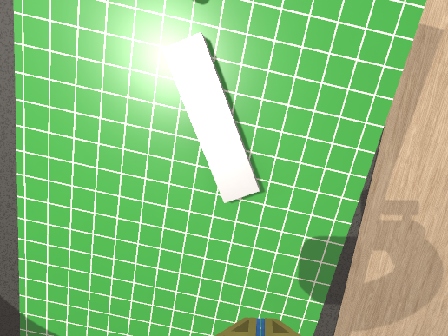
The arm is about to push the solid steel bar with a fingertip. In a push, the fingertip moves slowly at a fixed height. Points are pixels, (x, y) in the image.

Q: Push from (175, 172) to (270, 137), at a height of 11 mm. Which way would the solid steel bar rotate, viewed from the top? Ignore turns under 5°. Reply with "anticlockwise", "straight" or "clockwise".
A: anticlockwise
